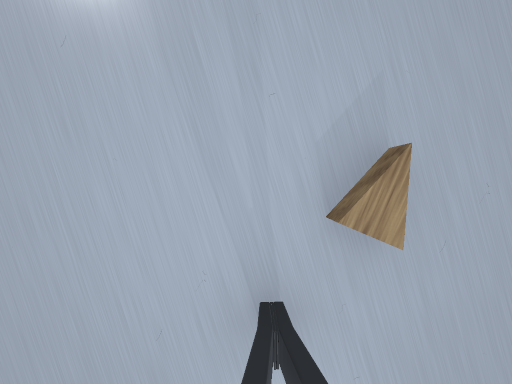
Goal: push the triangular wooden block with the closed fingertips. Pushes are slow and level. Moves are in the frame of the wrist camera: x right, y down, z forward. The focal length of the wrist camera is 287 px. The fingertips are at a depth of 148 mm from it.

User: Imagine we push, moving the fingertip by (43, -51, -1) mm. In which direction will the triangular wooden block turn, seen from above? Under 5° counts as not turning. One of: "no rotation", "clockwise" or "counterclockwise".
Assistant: no rotation
